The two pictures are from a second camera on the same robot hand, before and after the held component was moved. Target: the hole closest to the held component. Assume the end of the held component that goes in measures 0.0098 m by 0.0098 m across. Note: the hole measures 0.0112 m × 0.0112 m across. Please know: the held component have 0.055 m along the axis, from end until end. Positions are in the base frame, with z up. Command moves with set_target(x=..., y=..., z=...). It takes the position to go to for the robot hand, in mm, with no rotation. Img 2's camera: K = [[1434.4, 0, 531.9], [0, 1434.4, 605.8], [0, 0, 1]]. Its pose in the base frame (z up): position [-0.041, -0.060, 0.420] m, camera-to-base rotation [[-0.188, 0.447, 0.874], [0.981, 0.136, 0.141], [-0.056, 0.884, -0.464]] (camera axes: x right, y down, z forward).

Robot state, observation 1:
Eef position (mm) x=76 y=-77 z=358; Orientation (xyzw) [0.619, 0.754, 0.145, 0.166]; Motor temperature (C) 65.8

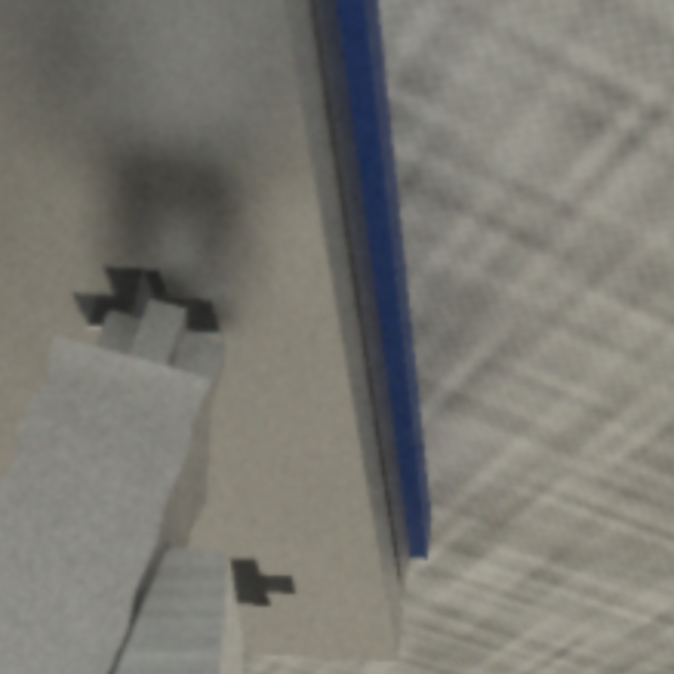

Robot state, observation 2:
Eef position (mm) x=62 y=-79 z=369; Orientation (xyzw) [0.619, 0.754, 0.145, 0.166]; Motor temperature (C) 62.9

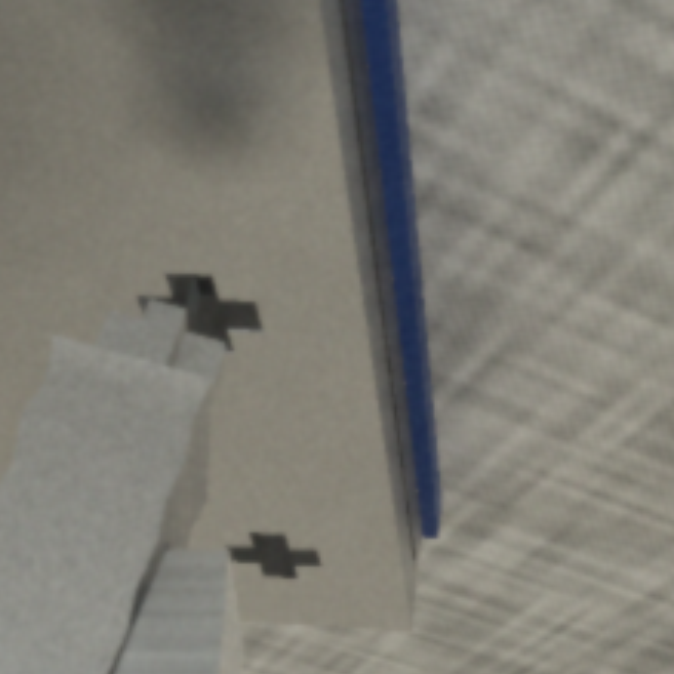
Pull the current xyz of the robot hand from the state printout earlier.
x=62 y=-79 z=369
